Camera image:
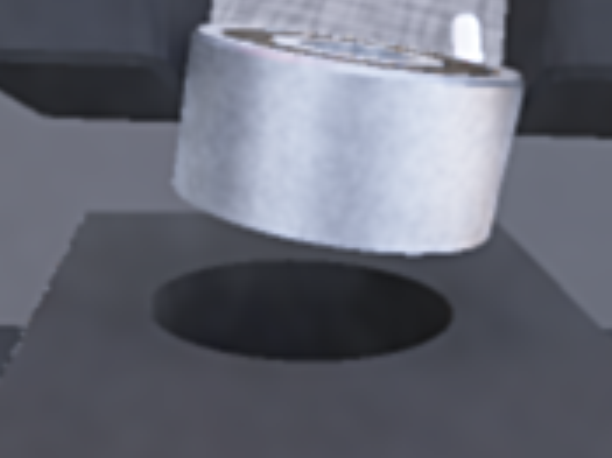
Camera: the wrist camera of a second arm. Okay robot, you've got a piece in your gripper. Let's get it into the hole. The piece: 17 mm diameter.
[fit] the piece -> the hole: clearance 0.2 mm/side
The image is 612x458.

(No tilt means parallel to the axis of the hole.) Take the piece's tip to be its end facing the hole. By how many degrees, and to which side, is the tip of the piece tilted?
8° to the left
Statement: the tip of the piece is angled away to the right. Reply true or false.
false
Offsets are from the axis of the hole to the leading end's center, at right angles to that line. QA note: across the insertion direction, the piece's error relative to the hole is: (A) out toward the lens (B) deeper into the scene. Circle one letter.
A
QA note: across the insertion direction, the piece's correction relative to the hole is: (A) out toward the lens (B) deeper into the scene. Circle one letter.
B
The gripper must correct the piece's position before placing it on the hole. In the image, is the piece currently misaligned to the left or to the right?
To the right
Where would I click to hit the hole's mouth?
[298, 303]
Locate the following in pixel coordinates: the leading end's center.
[329, 202]
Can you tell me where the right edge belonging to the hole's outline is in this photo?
[452, 308]
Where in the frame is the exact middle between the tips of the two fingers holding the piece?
[348, 104]
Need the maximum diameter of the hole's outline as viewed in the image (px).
305 px
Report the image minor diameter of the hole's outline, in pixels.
101 px
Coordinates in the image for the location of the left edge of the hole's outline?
[149, 298]
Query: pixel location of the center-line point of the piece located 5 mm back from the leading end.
[346, 110]
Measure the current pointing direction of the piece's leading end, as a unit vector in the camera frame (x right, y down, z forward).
[-0.13, 0.92, 0.36]
